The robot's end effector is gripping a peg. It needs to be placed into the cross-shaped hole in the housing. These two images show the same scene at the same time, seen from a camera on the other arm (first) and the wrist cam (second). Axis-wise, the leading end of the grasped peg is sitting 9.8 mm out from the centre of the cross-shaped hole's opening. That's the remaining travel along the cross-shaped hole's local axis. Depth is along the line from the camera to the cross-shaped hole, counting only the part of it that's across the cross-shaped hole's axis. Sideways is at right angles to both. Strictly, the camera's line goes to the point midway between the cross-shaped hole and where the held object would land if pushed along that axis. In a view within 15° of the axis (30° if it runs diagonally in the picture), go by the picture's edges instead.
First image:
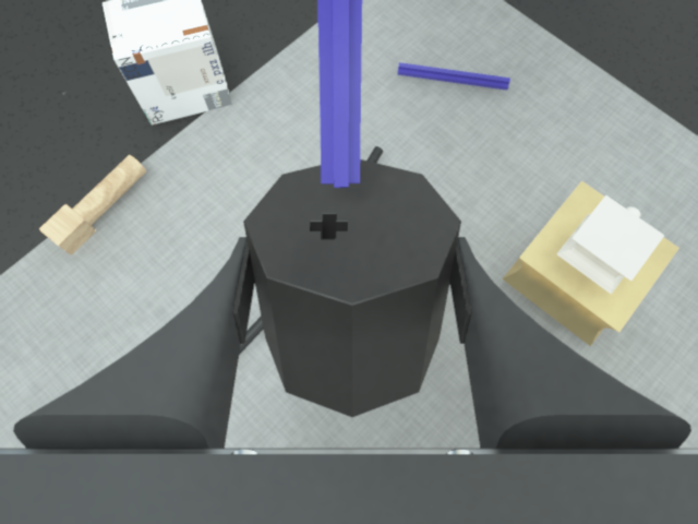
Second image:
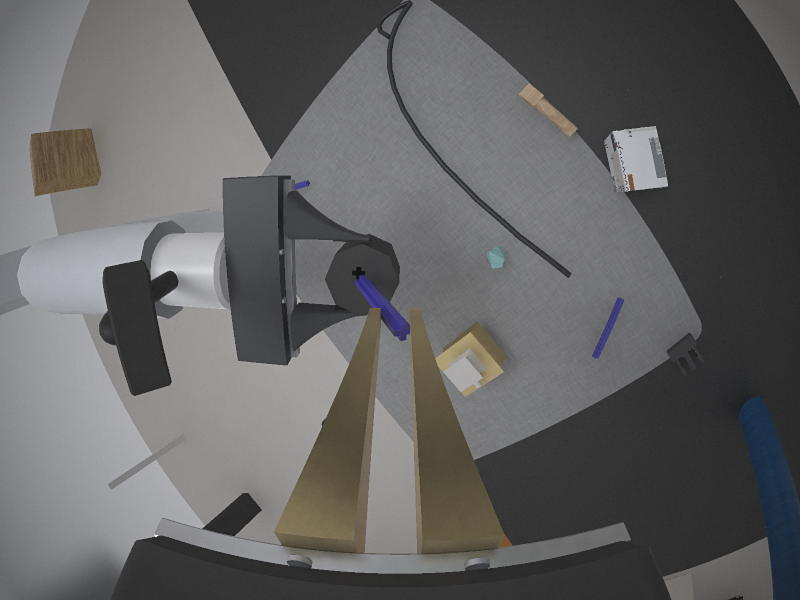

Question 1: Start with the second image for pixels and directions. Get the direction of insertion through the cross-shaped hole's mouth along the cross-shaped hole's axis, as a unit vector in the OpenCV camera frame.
[0.01, -0.33, 0.94]
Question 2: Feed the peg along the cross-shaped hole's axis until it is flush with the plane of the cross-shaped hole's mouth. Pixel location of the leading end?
(363, 277)
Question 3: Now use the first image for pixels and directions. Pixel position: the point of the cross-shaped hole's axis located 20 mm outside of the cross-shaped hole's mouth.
(325, 149)
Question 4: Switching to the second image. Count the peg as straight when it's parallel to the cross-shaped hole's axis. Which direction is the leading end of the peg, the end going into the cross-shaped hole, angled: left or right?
left
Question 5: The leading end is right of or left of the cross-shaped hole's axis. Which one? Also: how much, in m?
0.0039 m right
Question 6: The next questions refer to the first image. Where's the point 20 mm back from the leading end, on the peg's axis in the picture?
(340, 83)
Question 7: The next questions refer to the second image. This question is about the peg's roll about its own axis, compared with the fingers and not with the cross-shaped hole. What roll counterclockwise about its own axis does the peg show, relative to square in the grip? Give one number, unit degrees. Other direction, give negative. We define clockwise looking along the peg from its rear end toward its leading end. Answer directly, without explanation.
1
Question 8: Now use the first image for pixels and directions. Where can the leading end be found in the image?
(340, 181)
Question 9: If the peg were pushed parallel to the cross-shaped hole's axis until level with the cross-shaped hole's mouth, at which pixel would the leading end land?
(340, 216)
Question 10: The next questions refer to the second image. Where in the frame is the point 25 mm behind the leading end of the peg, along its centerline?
(372, 294)
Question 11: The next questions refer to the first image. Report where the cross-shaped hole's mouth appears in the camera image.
(328, 226)
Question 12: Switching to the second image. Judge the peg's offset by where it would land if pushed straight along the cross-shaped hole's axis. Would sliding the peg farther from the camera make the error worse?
Yes
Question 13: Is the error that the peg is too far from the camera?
Yes
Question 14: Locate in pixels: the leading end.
(361, 281)
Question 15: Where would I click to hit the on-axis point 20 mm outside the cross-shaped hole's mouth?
(354, 281)
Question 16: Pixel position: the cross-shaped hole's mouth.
(358, 273)
